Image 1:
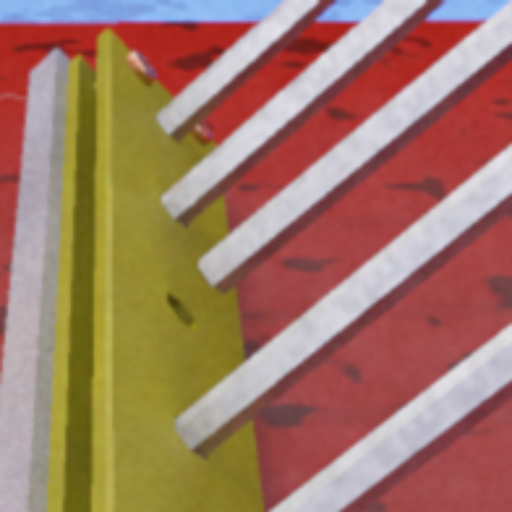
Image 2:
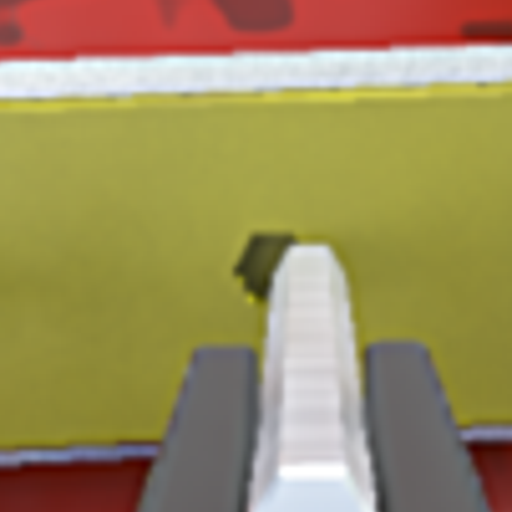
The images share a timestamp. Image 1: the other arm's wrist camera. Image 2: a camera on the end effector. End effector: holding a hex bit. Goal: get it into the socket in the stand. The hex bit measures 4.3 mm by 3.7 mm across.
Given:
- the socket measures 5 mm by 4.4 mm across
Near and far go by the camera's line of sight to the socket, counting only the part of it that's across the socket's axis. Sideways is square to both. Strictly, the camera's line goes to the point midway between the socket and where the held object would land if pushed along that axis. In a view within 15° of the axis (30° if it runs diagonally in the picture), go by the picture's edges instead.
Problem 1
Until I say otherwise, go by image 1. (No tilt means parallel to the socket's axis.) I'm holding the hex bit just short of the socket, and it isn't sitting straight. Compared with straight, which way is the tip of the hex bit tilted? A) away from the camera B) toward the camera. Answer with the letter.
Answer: A

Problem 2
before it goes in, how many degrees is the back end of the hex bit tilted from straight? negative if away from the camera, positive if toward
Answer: +3°

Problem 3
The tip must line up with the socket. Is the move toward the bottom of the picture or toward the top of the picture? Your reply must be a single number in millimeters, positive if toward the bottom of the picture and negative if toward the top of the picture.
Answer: 0.7

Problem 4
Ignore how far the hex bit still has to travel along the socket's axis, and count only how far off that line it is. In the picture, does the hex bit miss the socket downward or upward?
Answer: It misses upward in the picture.

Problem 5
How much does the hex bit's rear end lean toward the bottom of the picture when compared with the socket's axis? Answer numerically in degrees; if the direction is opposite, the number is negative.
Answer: 1

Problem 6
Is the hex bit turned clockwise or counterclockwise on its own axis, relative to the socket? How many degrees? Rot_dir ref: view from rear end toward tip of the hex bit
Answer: clockwise, 1°

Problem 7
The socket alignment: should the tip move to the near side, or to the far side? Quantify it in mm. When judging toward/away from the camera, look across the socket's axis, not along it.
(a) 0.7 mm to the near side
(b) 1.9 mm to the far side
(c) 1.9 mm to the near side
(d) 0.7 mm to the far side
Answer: c

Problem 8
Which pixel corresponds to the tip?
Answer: [210, 278]

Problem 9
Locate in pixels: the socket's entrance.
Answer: [181, 312]

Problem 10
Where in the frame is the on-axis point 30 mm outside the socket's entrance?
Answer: [415, 115]

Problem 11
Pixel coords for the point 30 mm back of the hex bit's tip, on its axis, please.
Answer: [446, 84]

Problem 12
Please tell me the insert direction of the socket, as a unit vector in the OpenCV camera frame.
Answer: [-0.75, 0.56, 0.36]

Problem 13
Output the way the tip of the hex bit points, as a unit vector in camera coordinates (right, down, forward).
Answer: [-0.74, 0.53, 0.41]

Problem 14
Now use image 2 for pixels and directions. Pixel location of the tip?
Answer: [309, 276]

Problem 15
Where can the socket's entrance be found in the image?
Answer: [273, 268]

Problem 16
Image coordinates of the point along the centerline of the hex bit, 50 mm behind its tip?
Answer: [311, 451]

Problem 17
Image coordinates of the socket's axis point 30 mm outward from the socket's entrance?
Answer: [300, 352]

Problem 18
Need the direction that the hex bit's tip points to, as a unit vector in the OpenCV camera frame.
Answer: [-0.05, 0.04, 1.00]

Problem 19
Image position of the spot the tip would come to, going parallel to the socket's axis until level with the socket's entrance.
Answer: [305, 267]

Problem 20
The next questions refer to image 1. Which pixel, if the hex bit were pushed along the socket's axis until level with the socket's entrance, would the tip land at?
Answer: [181, 303]
